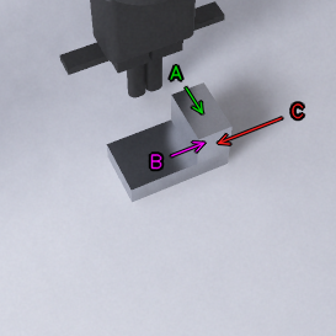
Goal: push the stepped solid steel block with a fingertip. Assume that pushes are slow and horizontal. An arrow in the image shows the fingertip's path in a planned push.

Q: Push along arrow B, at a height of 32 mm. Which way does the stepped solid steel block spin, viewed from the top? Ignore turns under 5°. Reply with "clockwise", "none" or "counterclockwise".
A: counterclockwise
